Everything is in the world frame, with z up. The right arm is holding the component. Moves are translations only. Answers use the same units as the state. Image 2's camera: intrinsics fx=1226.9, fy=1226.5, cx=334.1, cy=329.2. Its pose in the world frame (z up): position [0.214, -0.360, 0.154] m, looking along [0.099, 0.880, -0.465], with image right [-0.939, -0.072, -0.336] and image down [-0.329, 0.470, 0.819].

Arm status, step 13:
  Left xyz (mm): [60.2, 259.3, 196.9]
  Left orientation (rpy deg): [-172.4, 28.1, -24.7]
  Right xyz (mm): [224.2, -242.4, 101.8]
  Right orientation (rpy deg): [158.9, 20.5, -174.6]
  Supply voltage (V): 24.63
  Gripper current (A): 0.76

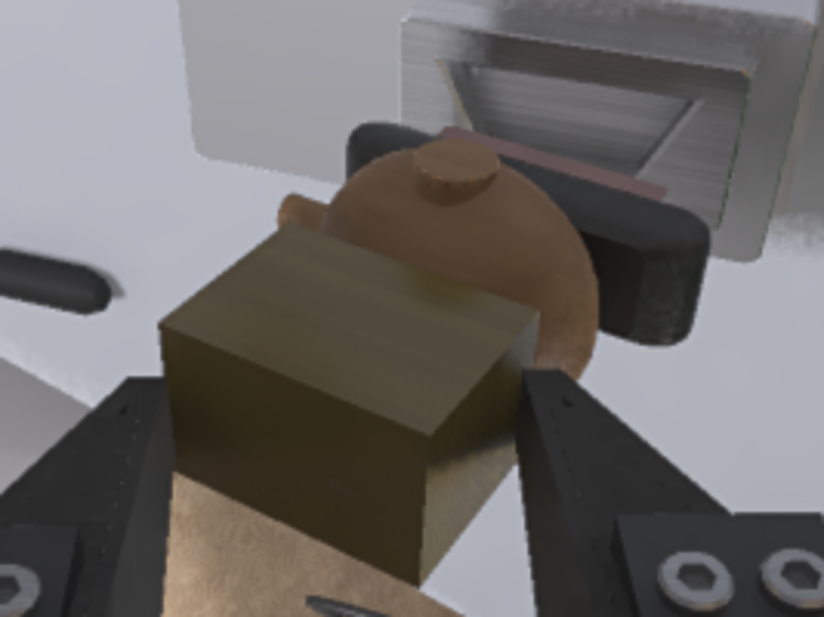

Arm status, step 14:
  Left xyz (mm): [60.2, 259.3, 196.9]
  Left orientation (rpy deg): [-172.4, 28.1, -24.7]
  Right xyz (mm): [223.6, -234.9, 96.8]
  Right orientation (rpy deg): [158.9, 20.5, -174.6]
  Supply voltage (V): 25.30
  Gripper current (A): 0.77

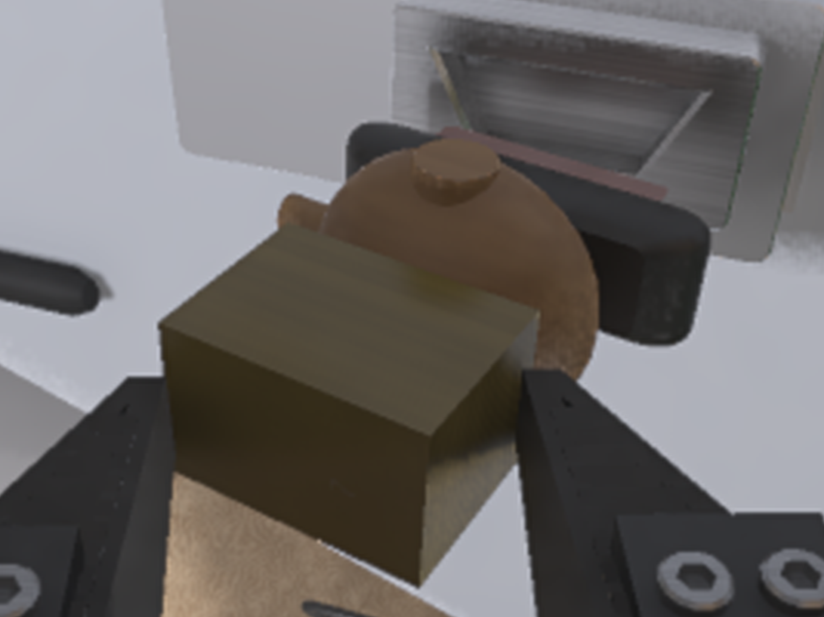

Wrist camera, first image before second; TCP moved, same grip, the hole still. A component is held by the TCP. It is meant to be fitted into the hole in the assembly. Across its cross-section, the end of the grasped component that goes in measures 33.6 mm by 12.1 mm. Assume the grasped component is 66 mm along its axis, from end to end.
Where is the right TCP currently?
[223.6, -234.9, 96.8]
